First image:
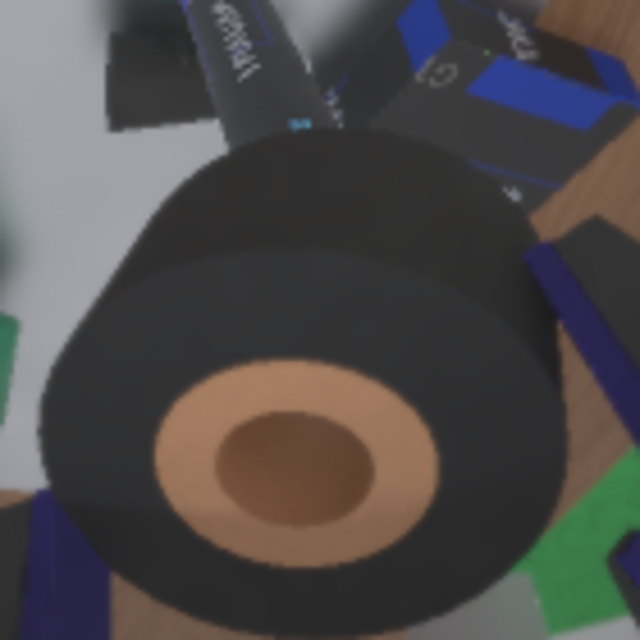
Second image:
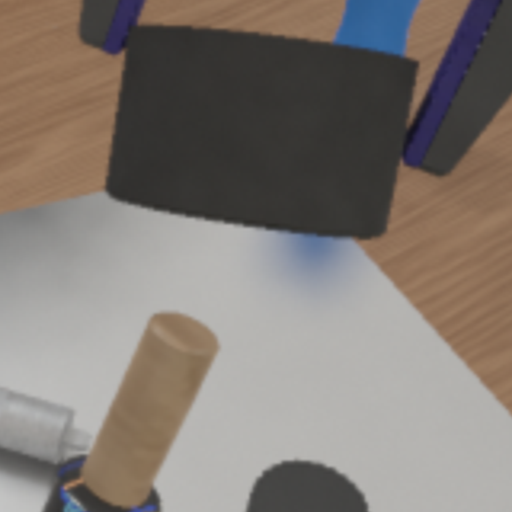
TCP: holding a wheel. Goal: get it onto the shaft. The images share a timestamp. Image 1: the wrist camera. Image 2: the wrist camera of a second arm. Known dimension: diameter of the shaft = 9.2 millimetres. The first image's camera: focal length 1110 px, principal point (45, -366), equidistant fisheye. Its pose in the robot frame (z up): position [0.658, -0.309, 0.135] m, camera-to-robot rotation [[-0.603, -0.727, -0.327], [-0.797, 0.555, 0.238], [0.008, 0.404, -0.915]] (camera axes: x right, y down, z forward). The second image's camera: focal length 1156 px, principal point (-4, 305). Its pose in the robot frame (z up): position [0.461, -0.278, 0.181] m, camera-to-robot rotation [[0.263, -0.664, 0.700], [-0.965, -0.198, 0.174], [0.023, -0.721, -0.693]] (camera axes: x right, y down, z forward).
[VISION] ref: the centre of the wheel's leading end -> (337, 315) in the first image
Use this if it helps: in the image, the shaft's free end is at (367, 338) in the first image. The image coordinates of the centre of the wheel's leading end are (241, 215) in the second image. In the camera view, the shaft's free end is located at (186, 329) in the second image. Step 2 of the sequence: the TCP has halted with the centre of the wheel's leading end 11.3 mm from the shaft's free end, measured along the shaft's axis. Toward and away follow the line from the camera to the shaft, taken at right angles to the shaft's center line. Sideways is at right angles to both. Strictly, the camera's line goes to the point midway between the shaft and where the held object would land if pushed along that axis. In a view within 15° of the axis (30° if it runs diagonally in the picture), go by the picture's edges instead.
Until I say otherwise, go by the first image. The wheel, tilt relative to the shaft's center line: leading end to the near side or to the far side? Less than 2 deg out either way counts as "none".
Far side
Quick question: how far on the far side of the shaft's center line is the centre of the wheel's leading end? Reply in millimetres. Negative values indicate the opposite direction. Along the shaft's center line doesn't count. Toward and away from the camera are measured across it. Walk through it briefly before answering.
The first image: leading end at (337, 315), shaft at (367, 338)
The second image: leading end at (241, 215), shaft at (186, 329)
Let g be the gap along the axis, d the offset away from the first image's camera, and s the offset to the right in the first image
s ≈ -1.6 mm
In the first image it looks -2.9 mm out along the axis: 0.66 g + 0.75 d + 0.01 s = -2.9
In the second image it looks 16.1 mm out along the axis: 0.9 g - 0.42 d - 0.05 s = 16.1
Solving: g = 11.3 mm, d = -13.8 mm
Answer: -13.8
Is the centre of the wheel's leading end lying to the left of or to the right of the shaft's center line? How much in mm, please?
1.6 mm left
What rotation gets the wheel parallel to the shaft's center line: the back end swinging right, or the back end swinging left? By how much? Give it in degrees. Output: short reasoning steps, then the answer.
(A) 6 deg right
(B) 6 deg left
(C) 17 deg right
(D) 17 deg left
Leading end at (337, 315)
20 mm back along its center line: (297, 460)
If it were straight, that would be at (401, 477)
The difference has a component of 89.1 px left
At about 15.28 px/mm, that's 89.1 / 15.28 = 5.8 mm
Its back end leans asin(5.8 / 20) = 17° that way, so its leading end points right
Answer: C
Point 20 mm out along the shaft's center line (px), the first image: (424, 475)
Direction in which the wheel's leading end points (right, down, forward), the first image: [0.36, 0.05, 0.93]
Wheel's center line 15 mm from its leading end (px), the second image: (262, 96)
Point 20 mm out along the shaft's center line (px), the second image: (254, 185)
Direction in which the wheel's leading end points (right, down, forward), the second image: [-0.13, 0.98, 0.18]
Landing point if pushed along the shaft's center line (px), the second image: (206, 289)
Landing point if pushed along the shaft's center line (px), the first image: (309, 244)
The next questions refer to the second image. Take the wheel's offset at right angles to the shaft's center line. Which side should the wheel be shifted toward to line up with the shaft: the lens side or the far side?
the lens side
